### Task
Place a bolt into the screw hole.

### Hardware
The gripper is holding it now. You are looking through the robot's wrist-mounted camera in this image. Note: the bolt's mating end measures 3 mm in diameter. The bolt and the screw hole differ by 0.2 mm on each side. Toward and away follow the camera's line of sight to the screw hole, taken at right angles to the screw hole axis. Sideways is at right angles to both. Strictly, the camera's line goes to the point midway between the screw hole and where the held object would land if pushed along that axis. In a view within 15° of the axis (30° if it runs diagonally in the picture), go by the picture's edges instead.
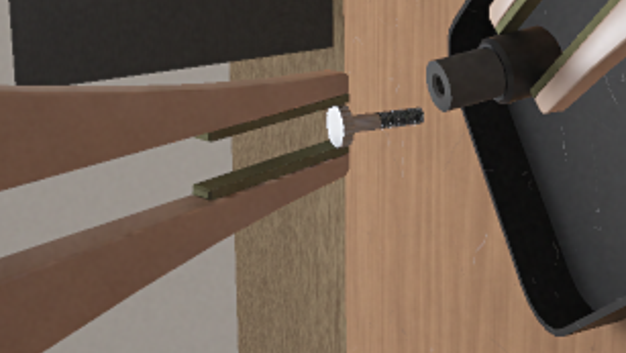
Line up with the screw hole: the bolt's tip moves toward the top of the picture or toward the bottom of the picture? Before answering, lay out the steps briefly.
Tip at (420, 115), screw hole at (438, 86)
Gap along the axis ≈ 4.1 mm
Pushed straight in, it lands at (440, 109)
Its miss has a component of 23.4 px toward the bottom of the picture
Scale that way ≈ 5.79 px/mm
Offset = 23.4 / 5.79 = 4.0 mm
So: Up

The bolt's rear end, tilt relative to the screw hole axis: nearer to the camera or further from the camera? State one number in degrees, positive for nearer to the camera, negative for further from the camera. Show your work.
If it were straight, the bolt would be seen about 66° from end-on
It's seen about 62° from end-on
Its rear end leans 66 - 62 = 4° nearer to the camera, so its tip points further from the camera
So: 4

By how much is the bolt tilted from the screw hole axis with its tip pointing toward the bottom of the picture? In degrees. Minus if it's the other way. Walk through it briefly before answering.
Tip at (420, 115)
10 mm back along its center line: (370, 121)
If it were straight, that would be at (370, 129)
The difference has a component of 7.5 px toward the top of the picture
At about 6.01 px/mm, that's 7.5 / 6.01 = 1.2 mm
Its rear end leans asin(1.2 / 10) = 7° that way, so its tip points toward the bottom of the picture
So: 7

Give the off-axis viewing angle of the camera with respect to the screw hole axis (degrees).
65°

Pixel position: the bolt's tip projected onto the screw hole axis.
(418, 91)
